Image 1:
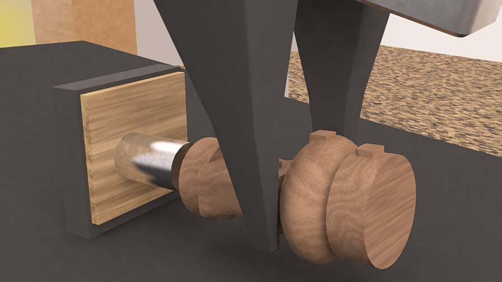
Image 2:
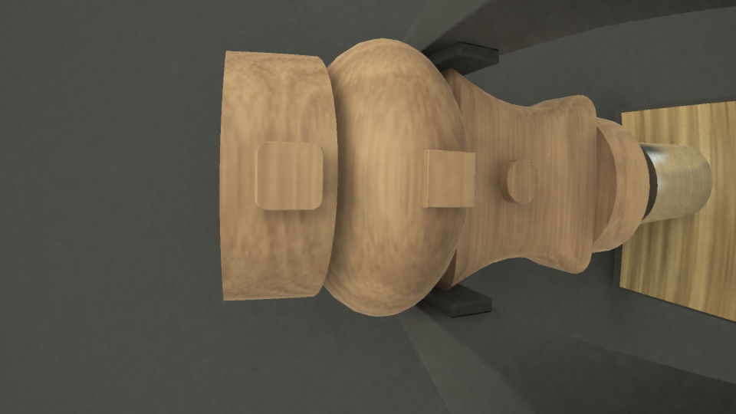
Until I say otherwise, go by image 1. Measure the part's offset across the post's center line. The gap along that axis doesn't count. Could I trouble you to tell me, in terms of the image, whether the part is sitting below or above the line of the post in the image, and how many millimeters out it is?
Below, 2 mm
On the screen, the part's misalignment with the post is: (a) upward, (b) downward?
(b) downward
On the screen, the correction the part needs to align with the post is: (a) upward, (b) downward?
(a) upward
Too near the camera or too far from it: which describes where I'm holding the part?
Too far from it.
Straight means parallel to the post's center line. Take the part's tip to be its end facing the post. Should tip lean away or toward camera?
toward
